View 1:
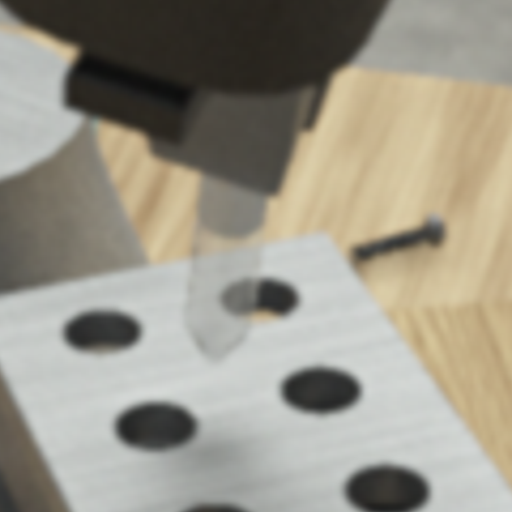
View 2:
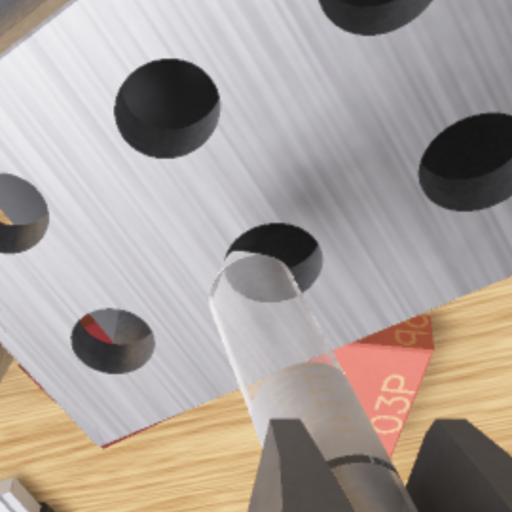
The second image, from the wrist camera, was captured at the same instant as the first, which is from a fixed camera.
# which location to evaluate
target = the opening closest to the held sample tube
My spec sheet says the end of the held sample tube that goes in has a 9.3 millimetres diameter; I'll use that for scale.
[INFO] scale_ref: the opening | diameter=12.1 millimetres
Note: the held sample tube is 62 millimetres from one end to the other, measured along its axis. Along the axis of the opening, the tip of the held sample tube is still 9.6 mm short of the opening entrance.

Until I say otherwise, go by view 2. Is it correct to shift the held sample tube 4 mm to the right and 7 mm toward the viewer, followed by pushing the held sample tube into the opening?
Not yet. That move goes the wrong way. Swing the held sample tube's rear end 14 degrees to the left and 8 degrees away from the viewer, pivoting on its tip. Move the held sample tube 4 mm to the right and 7 mm away from the viewer. Then slide it straight in.
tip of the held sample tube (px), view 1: [213, 358]
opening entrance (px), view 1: [155, 426]
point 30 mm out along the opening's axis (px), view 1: [151, 247]
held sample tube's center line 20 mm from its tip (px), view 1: [225, 264]
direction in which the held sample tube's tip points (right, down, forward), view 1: [-0.09, 0.66, 0.74]
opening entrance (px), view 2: [272, 264]
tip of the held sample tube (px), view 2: [235, 260]
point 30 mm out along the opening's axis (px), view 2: [265, 428]
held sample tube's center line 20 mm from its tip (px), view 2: [275, 348]
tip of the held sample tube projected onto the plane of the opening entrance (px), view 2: [239, 213]
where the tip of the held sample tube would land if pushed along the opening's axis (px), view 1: [214, 414]

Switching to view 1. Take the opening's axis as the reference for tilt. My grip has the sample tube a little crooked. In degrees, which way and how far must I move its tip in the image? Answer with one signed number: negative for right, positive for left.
-5°

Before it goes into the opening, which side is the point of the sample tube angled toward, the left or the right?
It's angled toward the left.
